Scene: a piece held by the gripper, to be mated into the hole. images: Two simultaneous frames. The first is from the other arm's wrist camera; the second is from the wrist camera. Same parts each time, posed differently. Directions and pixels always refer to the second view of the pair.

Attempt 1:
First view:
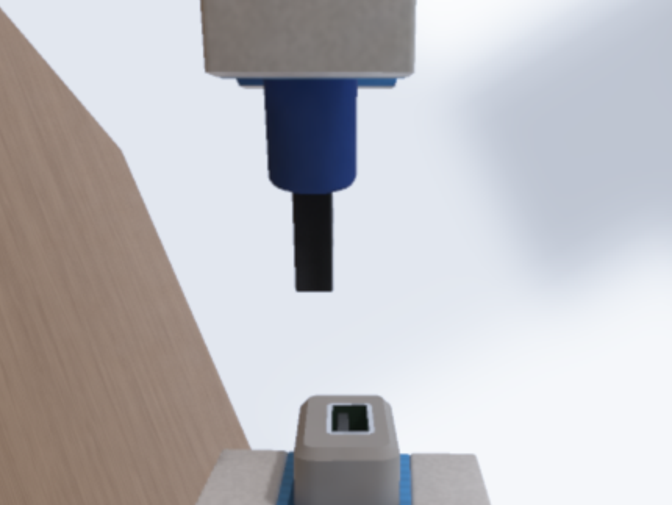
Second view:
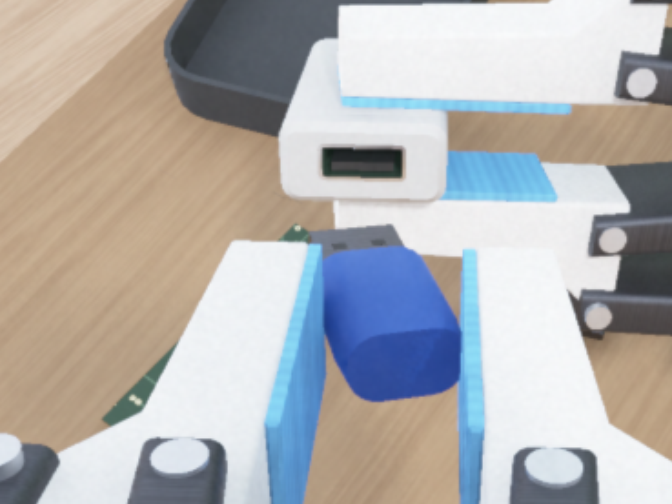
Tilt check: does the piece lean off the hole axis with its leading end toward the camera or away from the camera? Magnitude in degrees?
away, 3°

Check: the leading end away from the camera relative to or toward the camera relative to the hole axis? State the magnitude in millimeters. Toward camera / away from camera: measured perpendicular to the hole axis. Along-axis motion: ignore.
away, 4.2 mm

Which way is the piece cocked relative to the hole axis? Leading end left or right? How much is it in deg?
left, 15°

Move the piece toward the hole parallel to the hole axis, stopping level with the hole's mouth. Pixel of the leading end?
(360, 188)

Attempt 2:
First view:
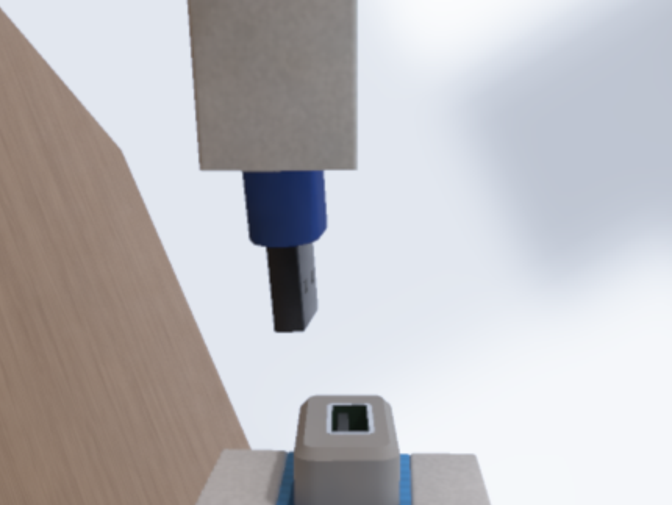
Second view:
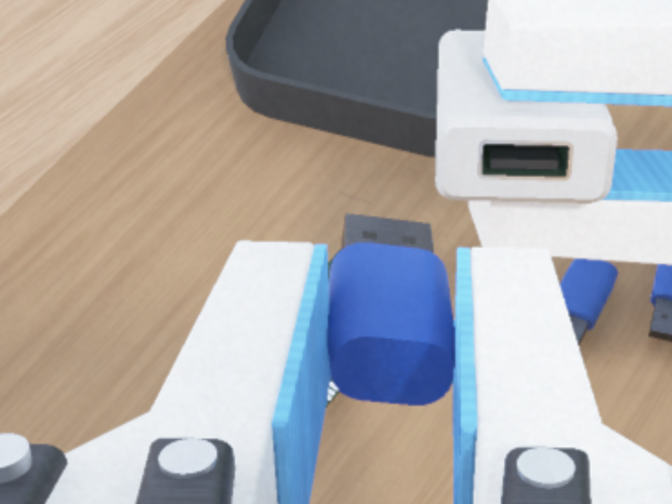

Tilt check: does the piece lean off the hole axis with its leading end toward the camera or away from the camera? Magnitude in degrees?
toward, 3°

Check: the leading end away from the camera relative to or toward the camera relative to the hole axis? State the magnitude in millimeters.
away, 6.5 mm

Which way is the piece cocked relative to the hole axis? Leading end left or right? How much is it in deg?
left, 4°

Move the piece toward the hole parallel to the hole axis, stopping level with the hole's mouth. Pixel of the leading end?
(389, 205)

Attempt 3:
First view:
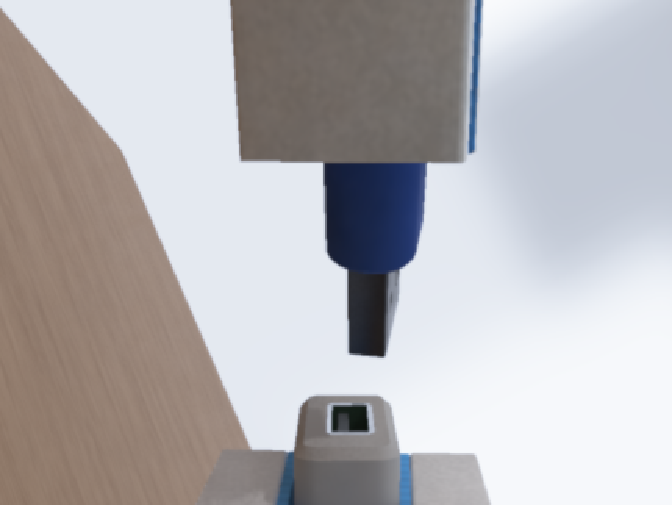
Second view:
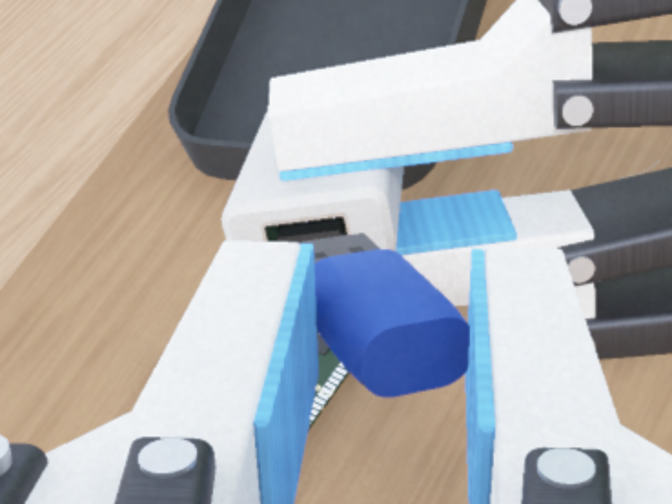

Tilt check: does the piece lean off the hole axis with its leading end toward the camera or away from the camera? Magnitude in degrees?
away, 10°

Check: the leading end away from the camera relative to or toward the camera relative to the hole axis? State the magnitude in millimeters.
toward, 4.5 mm

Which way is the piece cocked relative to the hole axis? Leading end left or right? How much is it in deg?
left, 23°

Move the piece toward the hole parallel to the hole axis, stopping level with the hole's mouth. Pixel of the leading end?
(332, 214)

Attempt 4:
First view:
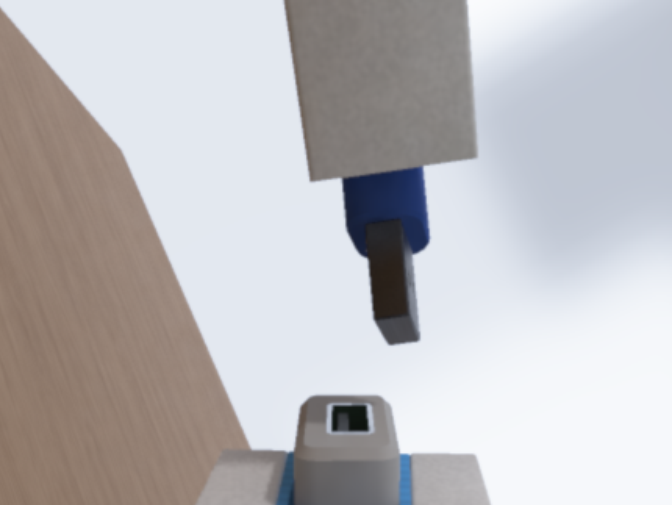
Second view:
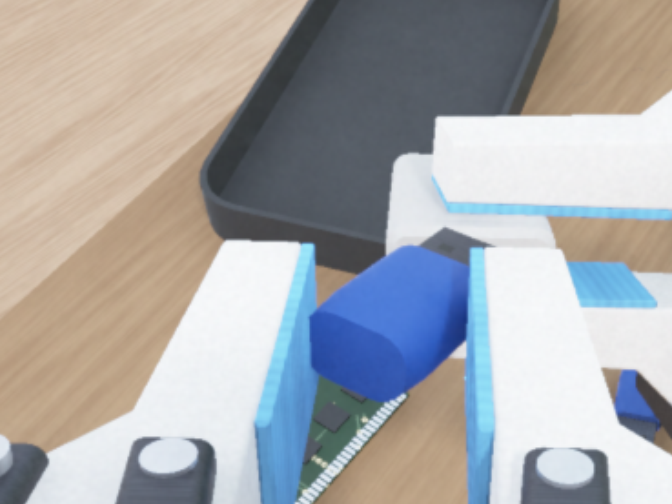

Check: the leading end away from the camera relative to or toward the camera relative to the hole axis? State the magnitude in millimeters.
toward, 5.9 mm

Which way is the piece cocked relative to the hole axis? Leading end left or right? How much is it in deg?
right, 29°

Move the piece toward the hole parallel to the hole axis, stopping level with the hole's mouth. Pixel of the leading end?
(475, 229)
